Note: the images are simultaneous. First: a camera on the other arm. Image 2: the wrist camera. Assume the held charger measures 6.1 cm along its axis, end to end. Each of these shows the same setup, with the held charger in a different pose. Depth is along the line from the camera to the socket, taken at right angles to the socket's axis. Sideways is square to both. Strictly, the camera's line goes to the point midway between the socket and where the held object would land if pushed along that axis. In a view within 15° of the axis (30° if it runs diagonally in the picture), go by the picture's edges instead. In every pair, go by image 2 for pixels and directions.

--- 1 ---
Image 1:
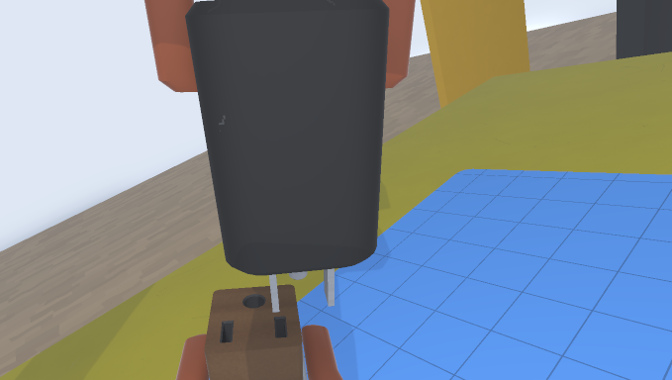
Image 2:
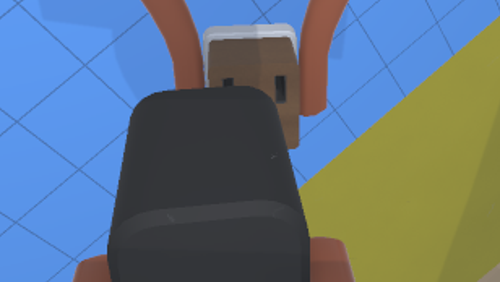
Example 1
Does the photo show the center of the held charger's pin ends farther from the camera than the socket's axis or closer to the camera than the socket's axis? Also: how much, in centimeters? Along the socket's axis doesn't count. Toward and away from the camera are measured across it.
farther, 0.09 cm

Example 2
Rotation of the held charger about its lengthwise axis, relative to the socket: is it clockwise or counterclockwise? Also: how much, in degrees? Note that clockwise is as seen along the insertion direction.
0°
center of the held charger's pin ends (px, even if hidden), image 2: (207, 127)
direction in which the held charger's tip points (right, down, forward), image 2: [-0.17, -0.46, 0.87]
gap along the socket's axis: 0.64 cm

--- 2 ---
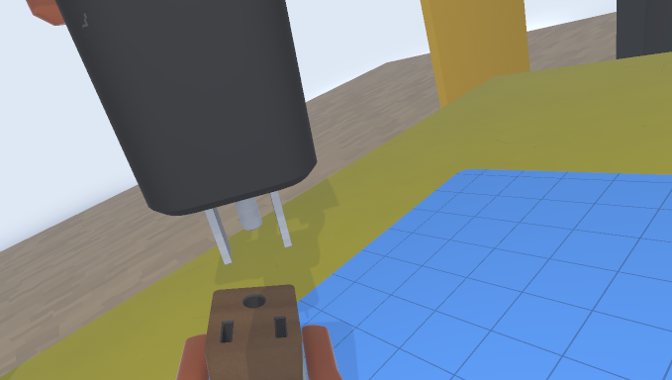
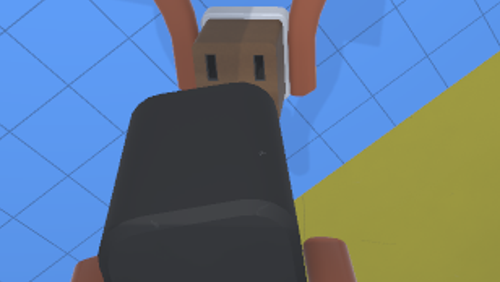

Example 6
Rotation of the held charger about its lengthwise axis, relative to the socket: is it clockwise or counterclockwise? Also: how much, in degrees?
counterclockwise, 5°
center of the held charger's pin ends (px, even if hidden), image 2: (214, 125)
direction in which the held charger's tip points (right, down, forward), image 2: [-0.14, -0.47, 0.87]
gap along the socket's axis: 2.18 cm

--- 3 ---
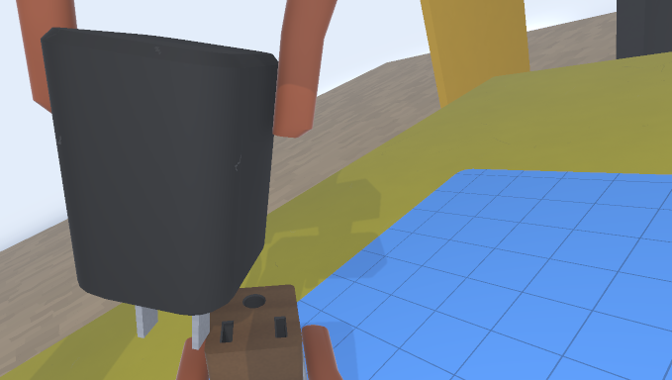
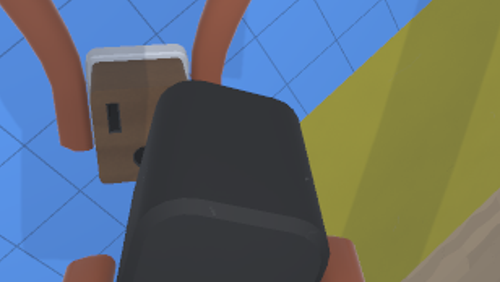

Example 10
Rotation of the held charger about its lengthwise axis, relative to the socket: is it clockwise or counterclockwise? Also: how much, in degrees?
clockwise, 16°
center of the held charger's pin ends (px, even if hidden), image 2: (215, 125)
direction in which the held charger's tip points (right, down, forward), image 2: [-0.14, -0.47, 0.87]
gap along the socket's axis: 0.08 cm

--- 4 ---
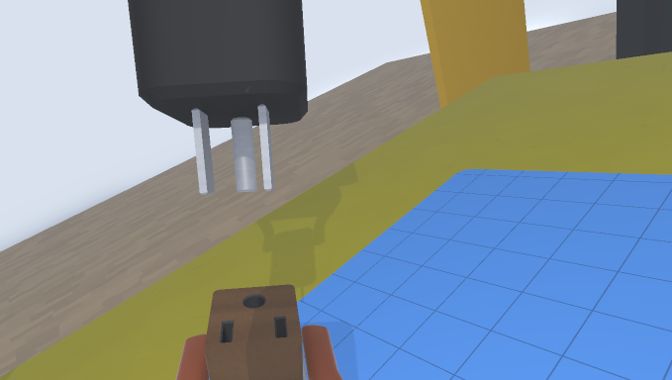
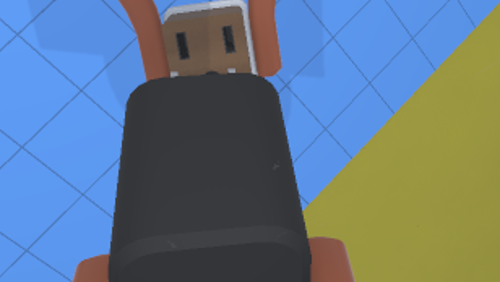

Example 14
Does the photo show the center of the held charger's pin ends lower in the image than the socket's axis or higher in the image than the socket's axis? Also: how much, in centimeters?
lower, 0.29 cm

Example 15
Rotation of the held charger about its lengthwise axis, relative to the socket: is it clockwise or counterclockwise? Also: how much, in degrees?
clockwise, 6°
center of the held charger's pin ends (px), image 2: (205, 99)
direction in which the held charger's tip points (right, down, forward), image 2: [-0.17, -0.60, 0.78]
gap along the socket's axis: 3.17 cm

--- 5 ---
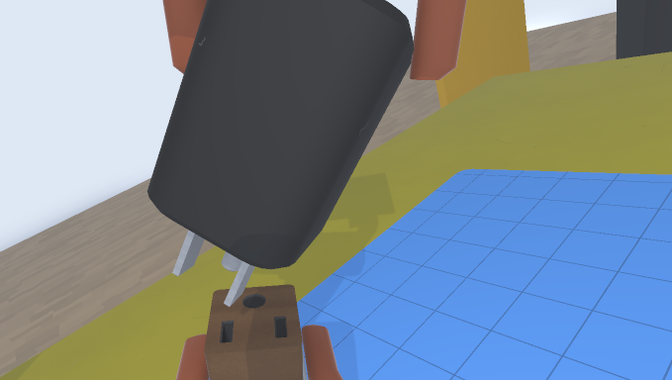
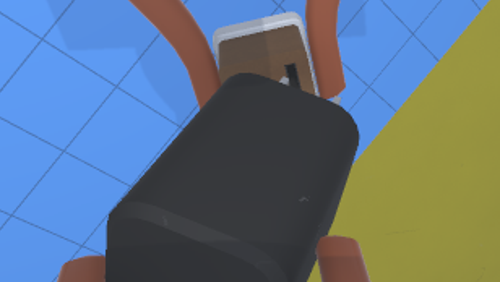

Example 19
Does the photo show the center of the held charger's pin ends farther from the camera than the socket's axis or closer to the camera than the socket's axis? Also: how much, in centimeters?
closer, 0.14 cm

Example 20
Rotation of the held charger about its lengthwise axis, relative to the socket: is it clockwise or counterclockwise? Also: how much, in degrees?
clockwise, 24°
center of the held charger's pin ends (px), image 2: (305, 114)
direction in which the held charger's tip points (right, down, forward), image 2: [0.30, -0.52, 0.80]
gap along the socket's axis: 1.32 cm

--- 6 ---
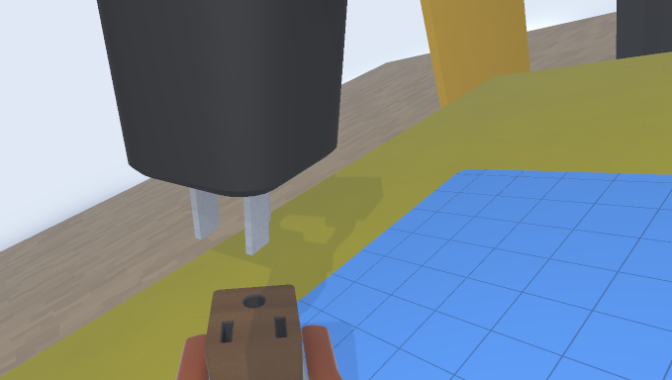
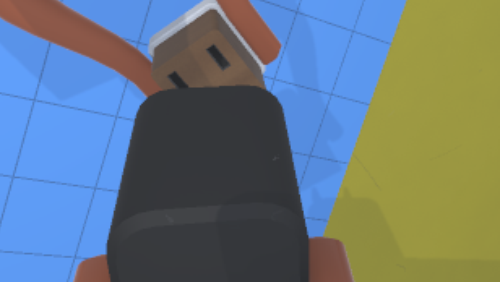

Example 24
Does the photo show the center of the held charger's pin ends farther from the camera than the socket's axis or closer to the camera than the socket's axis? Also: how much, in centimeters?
closer, 0.01 cm

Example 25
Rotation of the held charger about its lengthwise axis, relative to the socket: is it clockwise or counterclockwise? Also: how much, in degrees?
clockwise, 33°
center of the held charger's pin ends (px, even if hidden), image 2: (214, 125)
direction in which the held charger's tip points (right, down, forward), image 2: [-0.14, -0.47, 0.87]
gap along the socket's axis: 2.36 cm
